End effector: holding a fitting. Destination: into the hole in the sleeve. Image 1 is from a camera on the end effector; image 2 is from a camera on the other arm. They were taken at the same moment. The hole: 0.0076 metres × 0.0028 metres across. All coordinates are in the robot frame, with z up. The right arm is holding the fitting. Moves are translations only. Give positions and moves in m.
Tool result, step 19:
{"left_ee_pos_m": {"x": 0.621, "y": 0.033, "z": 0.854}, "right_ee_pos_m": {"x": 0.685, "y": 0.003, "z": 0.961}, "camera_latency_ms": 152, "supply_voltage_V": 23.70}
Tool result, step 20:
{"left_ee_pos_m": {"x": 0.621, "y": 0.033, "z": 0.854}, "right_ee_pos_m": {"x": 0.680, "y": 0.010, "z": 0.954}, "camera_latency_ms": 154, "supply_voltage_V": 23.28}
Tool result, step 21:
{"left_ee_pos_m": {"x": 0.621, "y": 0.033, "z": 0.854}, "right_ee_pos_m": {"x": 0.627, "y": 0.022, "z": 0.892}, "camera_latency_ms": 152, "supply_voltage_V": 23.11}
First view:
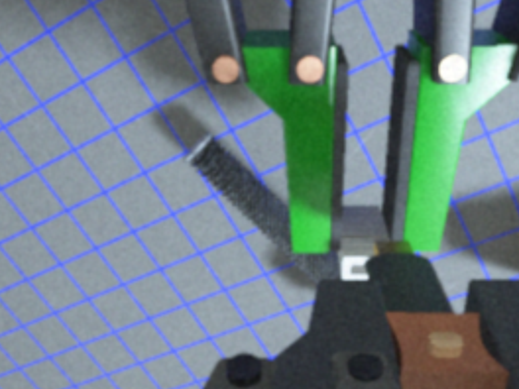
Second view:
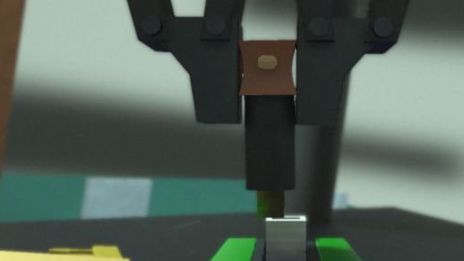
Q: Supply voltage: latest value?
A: 23.11 V

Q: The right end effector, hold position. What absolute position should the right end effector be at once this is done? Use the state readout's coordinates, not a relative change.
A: {"x": 0.627, "y": 0.022, "z": 0.892}
